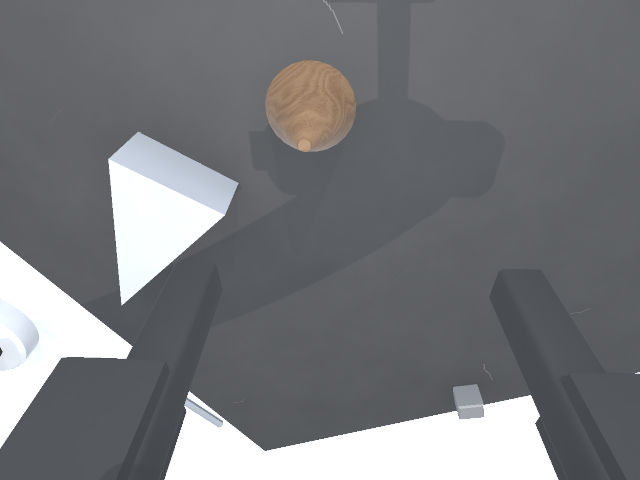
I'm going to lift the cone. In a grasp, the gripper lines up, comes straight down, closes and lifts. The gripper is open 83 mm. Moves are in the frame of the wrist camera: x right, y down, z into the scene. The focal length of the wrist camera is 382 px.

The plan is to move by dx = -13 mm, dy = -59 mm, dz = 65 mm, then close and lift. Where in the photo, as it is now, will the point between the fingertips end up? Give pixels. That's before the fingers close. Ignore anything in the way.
[314, 142]

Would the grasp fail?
No

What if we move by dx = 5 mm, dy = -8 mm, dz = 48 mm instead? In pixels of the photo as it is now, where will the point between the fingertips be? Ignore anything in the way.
[355, 250]

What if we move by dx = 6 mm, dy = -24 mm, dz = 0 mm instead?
[375, 202]

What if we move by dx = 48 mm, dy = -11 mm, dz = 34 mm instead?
[470, 243]

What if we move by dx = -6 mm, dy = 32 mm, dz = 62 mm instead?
[330, 335]

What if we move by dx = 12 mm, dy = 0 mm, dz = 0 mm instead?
[393, 281]

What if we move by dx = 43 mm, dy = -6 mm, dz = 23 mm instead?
[466, 257]

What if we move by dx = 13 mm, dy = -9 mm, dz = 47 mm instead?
[374, 248]
